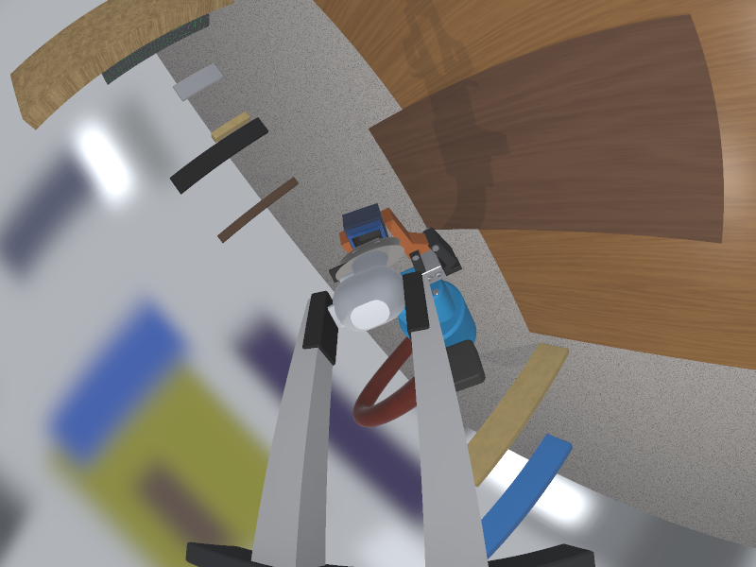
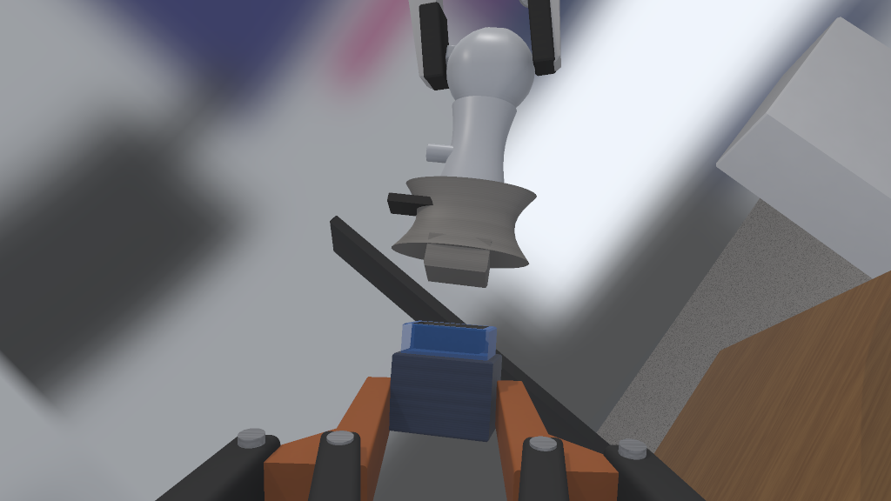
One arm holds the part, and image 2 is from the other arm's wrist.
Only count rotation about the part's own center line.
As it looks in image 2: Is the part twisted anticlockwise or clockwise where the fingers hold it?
Clockwise
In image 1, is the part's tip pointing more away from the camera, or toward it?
Away
